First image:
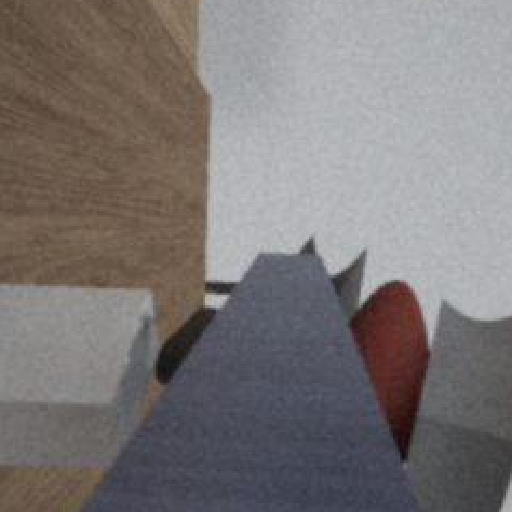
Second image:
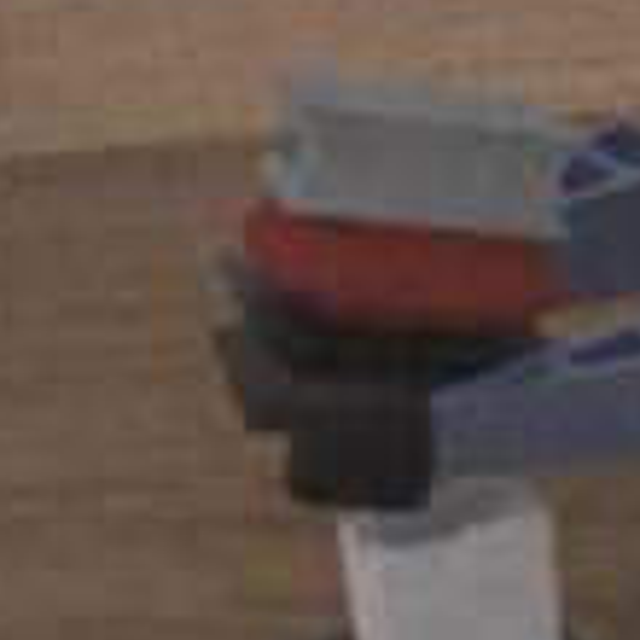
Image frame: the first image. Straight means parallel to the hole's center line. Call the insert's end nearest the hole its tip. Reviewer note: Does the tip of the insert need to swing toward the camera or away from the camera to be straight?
The tip needs to swing 13.0° toward the camera.
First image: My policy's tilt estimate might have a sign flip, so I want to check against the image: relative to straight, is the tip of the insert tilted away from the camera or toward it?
The tip is tilted away from the camera.
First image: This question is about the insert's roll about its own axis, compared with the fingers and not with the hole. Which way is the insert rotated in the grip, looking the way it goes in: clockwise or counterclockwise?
clockwise
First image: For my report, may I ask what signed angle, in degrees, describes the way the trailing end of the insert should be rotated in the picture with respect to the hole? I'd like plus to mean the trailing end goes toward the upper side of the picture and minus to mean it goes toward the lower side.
+12.2°
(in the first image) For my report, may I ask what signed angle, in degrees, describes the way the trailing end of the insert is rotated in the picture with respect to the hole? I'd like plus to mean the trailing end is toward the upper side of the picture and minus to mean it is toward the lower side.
-12.2°
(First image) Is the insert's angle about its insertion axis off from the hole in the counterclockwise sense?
No.
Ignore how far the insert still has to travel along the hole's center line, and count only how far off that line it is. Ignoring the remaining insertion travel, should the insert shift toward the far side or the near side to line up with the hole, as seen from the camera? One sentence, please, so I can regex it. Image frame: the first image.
It should shift toward the near side.
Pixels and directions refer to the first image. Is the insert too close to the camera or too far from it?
Too far
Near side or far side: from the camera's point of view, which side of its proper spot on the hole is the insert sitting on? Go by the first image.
Far side
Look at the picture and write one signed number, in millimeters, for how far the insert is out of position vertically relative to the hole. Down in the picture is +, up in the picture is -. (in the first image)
-7.6 mm
